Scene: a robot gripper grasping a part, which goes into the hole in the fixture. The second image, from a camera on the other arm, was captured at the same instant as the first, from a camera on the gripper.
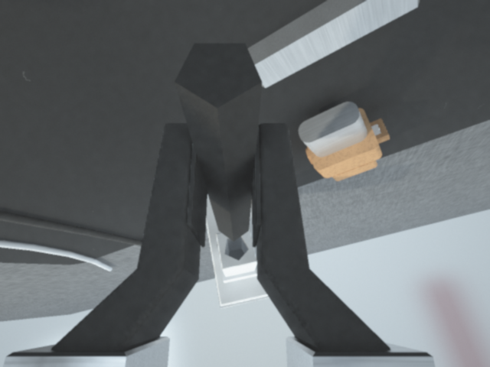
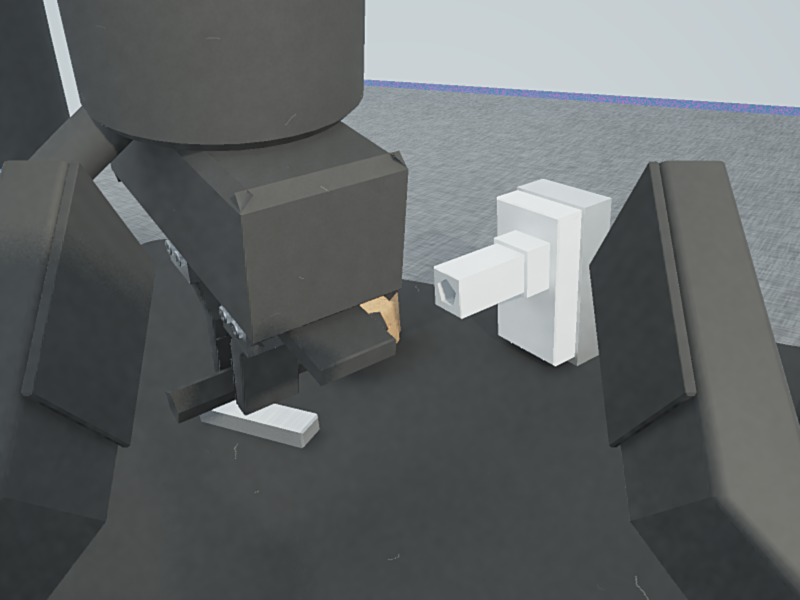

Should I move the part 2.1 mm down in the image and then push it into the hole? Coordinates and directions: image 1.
Not yet. Turn the part 11.8 deg counterclockwise, as seen from its back end. Then make that move, and push it straight in.
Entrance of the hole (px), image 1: (236, 247)
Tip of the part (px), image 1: (233, 225)
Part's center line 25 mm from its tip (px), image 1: (231, 206)
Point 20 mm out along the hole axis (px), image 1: (235, 238)
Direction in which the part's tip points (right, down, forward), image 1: [0.00, 0.38, 0.92]
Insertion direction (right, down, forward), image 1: [0.00, 0.38, 0.92]
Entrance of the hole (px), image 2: (446, 292)
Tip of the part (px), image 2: (379, 324)
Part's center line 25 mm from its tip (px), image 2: (324, 345)
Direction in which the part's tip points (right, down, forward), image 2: [0.81, -0.31, 0.49]
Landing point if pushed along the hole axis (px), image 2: (446, 297)
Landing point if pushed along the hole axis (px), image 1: (235, 243)
